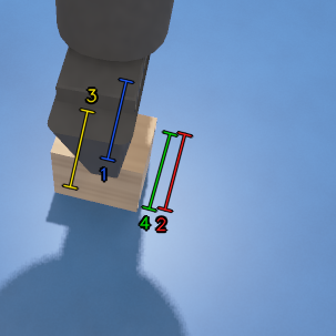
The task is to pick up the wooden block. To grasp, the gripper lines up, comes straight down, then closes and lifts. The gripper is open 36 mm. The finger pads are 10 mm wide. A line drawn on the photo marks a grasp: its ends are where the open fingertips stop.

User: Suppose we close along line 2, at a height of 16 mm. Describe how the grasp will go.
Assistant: The fingers miss it, and close on air.
